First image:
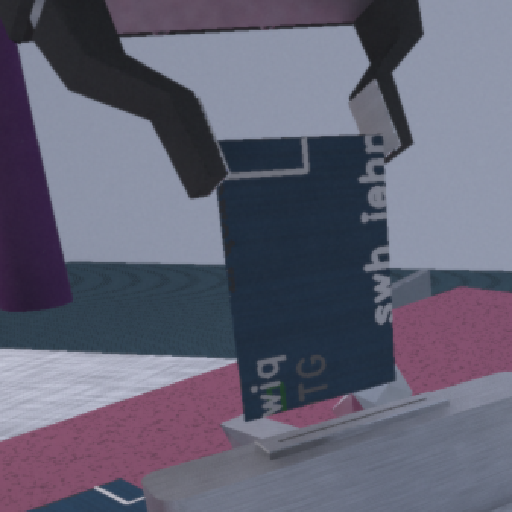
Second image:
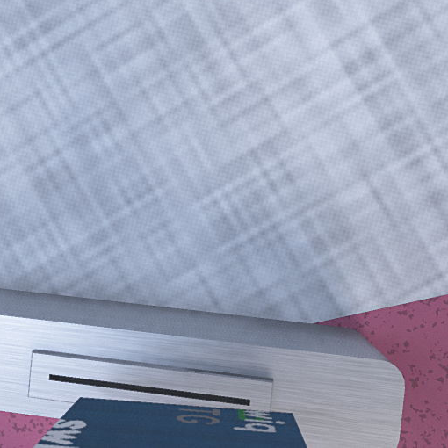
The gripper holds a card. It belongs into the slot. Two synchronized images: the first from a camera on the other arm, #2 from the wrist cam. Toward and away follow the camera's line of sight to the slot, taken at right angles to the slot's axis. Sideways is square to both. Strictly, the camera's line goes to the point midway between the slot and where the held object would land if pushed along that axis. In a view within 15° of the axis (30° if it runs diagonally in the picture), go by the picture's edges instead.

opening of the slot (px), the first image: (357, 418)
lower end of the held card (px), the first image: (325, 400)
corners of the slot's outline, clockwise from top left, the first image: (279, 440), (423, 398), (426, 399), (281, 441)
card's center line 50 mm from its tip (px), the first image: (312, 254)
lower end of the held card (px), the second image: (184, 406)
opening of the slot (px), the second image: (147, 389)
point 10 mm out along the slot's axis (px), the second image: (144, 401)
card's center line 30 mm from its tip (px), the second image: (176, 440)
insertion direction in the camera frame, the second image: [0.12, -0.02, 0.99]
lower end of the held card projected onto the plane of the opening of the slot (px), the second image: (185, 395)
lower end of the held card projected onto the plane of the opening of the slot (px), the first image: (328, 426)
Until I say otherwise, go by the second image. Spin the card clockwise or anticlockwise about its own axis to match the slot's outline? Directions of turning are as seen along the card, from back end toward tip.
clockwise
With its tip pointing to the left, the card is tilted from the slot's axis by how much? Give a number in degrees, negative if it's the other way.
-2
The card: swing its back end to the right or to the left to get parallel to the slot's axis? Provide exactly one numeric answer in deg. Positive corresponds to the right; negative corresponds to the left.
2
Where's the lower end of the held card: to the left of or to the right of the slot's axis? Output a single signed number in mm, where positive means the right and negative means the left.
10.1
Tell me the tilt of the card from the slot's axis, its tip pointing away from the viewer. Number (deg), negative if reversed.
4
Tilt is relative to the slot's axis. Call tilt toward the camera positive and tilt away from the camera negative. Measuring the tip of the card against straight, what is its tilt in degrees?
-4°
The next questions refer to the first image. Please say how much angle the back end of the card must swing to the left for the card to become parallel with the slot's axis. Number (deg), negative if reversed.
3
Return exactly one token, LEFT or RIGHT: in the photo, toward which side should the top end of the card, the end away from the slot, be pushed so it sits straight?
LEFT
